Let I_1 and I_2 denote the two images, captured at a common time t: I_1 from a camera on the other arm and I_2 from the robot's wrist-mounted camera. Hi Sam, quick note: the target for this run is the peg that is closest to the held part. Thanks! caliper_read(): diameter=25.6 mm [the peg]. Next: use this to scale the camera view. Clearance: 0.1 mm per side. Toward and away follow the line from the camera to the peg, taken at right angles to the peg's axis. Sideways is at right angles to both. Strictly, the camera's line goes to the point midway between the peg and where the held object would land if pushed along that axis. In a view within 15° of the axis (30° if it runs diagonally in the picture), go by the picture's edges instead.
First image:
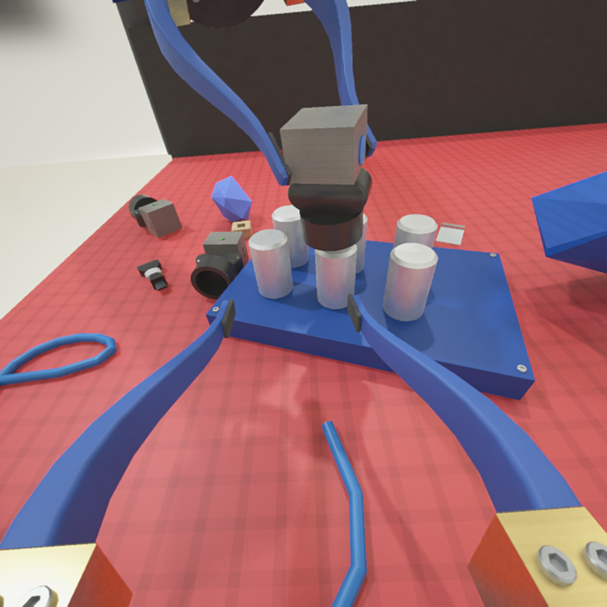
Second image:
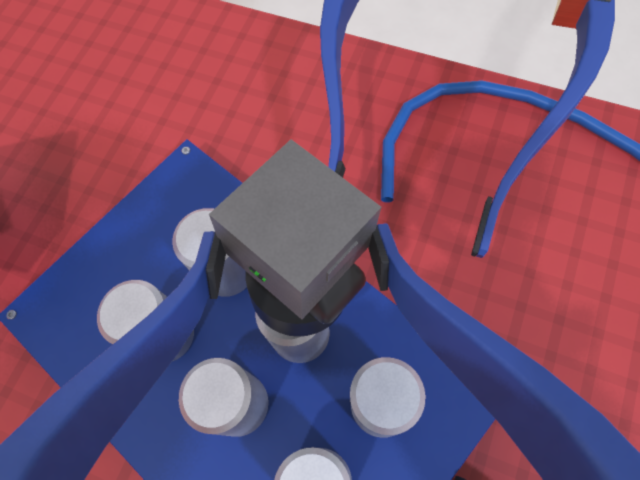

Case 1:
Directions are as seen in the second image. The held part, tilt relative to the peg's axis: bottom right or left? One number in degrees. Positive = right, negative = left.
-5
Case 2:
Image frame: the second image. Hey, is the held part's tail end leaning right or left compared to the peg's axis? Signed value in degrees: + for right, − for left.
+5
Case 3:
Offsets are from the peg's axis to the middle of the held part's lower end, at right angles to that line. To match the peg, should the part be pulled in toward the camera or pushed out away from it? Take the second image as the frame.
Pulled in
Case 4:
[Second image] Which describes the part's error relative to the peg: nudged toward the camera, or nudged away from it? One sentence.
It's nudged away from the camera.
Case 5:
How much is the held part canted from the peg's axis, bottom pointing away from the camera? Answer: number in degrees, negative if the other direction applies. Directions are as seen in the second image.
-1
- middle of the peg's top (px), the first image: (335, 244)
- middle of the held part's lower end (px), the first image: (332, 233)
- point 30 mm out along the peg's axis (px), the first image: (335, 195)
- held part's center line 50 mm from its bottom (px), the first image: (326, 137)
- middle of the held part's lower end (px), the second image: (299, 288)
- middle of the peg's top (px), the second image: (289, 309)
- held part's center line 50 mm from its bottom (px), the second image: (296, 224)
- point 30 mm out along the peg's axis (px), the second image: (278, 286)
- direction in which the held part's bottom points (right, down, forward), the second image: [-0.02, 0.42, 0.91]
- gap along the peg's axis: 1.1 cm
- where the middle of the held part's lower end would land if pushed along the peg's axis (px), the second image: (301, 296)
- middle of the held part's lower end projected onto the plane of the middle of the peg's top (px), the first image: (332, 250)
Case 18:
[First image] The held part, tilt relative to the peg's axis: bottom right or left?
right
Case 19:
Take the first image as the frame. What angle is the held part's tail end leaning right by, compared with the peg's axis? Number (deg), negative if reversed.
-3
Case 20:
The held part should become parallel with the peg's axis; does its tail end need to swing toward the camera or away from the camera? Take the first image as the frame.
away
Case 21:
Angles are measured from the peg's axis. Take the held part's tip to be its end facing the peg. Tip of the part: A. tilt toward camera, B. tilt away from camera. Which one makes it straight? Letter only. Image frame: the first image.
A
